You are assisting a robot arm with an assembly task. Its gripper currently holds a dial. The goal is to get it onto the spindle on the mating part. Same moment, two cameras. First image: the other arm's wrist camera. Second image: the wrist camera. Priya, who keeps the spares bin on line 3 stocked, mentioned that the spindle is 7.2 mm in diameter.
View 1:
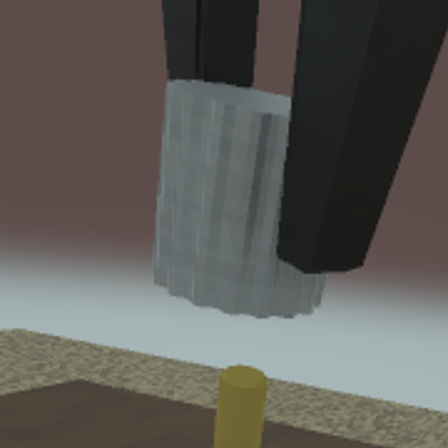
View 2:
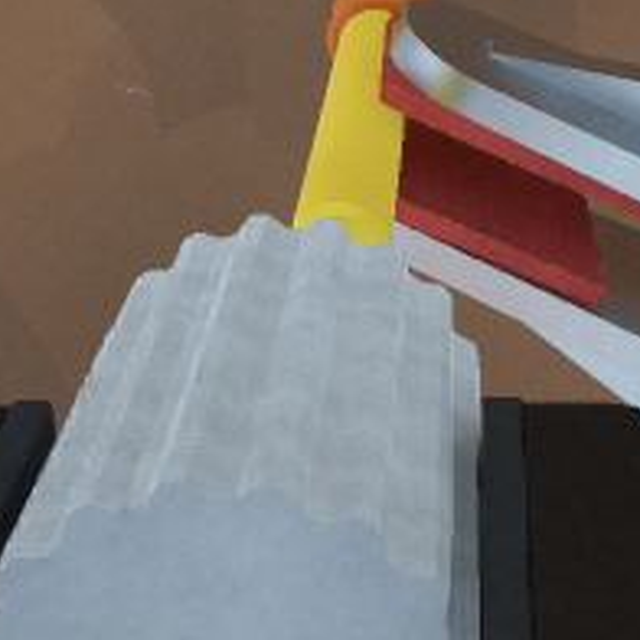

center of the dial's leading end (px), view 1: (236, 287)
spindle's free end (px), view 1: (244, 373)
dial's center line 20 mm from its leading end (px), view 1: (261, 120)
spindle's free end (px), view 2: (338, 254)
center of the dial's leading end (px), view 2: (291, 390)
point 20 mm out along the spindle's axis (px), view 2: (299, 470)
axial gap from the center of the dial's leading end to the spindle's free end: 11.7 mm
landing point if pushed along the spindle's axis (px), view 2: (315, 274)
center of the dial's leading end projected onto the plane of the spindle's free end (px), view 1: (229, 369)

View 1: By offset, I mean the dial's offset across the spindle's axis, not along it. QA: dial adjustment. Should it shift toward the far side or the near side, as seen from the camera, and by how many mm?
Near side, 0.8 mm

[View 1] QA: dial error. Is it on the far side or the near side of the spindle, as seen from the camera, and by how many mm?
Far side, 0.8 mm

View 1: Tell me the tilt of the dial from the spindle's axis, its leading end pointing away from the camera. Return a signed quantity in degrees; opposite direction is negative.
-1

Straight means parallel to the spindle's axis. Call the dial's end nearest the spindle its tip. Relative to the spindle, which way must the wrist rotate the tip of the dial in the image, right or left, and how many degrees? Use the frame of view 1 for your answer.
Right, 3 degrees

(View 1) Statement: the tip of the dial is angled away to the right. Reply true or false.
false
